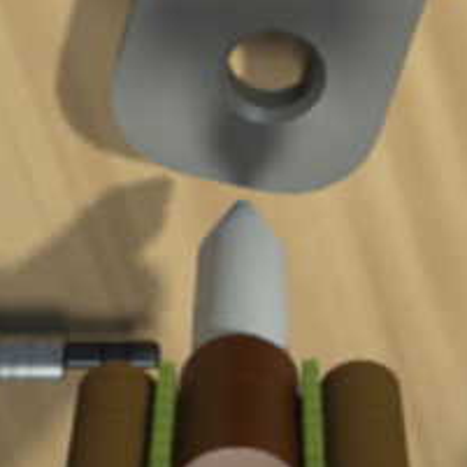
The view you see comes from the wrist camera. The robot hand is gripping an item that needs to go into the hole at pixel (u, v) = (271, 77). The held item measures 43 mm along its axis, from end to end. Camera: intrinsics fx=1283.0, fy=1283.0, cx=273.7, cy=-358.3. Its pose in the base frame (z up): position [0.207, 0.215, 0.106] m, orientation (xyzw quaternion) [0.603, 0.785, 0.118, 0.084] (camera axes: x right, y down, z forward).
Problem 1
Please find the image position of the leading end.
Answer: (242, 208)
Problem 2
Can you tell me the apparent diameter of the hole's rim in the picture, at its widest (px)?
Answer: 90 px
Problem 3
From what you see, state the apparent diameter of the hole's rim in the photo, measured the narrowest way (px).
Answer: 77 px
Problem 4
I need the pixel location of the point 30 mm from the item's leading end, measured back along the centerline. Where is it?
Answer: (239, 397)
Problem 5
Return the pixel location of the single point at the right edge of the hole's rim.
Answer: (316, 77)
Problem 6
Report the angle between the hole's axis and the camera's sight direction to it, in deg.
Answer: 35 degrees
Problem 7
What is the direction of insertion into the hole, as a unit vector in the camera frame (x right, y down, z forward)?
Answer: [-0.01, -0.29, 0.96]
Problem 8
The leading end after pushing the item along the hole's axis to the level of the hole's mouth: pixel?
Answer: (243, 192)
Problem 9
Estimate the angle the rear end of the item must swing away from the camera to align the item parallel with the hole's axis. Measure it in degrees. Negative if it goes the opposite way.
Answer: 5
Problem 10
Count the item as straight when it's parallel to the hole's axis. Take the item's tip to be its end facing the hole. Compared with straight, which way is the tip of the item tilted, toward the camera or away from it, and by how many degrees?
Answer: Away from the camera, 5°
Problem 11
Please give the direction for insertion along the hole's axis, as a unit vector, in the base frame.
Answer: [0.00, 0.00, -1.00]
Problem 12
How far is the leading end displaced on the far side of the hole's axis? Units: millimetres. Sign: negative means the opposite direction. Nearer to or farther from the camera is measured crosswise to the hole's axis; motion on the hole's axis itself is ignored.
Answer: 16.9
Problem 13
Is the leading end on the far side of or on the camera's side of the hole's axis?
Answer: far side
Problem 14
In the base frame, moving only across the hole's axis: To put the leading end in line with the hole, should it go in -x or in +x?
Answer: -x
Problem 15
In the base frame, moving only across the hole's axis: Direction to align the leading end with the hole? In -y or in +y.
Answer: -y
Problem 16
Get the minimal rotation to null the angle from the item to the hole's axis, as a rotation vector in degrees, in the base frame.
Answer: [-1, 5, 0]
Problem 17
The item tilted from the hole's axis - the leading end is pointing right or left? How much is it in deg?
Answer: 0 degrees
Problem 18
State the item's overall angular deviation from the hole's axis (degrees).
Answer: 5 degrees
